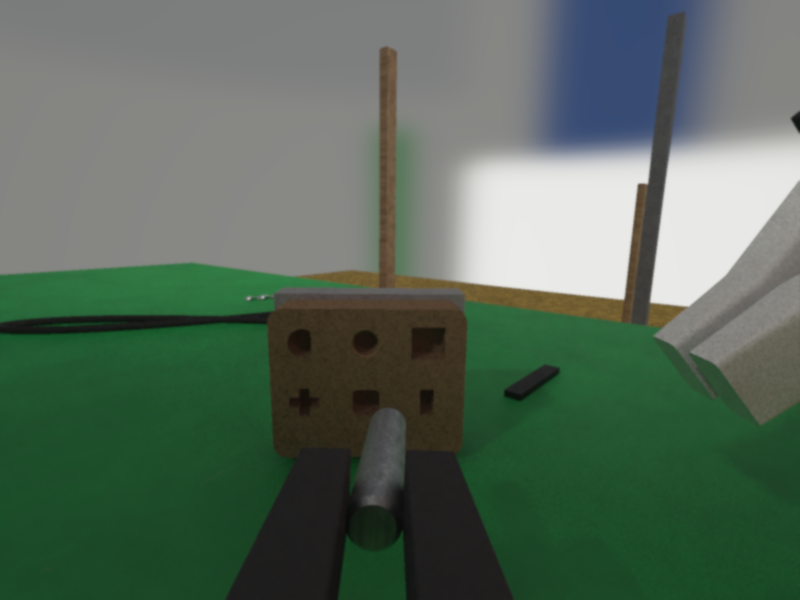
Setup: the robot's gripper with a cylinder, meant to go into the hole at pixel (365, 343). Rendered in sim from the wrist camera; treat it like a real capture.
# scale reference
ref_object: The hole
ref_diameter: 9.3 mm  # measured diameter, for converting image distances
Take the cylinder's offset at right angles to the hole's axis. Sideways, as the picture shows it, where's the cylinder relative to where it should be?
Too far right

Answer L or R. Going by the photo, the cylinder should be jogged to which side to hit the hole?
L

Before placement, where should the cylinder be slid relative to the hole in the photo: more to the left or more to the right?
It should be slid more to the left.

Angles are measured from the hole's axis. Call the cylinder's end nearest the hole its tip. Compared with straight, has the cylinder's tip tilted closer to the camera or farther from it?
Farther from the camera.

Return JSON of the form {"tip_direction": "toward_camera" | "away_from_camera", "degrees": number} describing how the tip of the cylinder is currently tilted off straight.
{"tip_direction": "away_from_camera", "degrees": 6}

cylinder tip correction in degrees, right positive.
-4

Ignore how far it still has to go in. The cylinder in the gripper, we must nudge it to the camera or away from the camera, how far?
To the camera, 4.3 mm.

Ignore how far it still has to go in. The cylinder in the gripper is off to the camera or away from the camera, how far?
Away from the camera, 4.3 mm.
